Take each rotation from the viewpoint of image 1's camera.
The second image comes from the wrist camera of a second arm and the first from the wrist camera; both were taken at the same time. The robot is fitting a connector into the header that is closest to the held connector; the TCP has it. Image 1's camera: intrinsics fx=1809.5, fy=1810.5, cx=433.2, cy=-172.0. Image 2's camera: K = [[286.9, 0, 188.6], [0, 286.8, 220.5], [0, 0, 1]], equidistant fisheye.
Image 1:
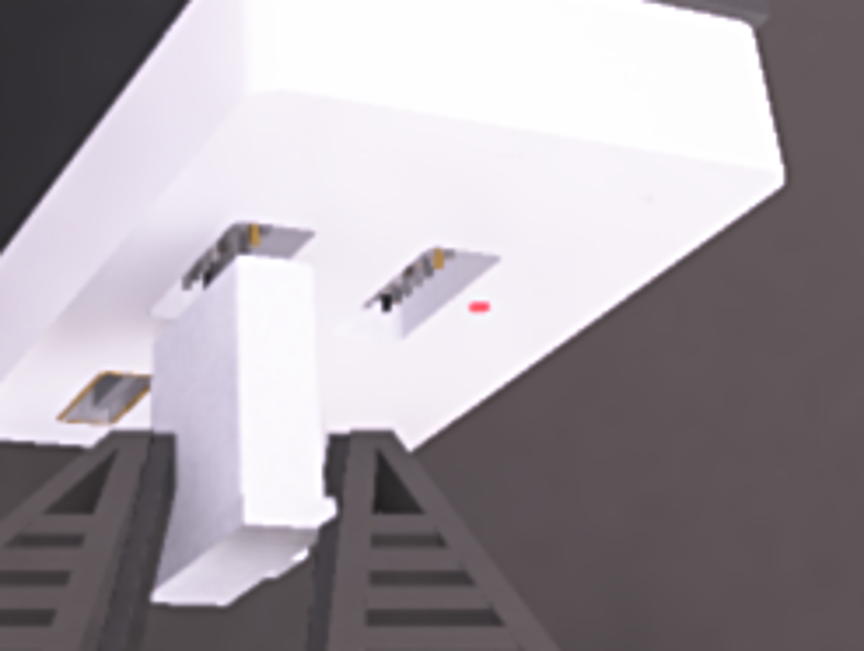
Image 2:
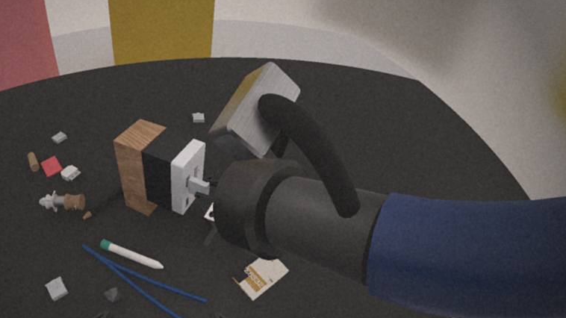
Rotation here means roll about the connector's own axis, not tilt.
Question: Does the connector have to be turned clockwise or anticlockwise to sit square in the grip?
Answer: anticlockwise
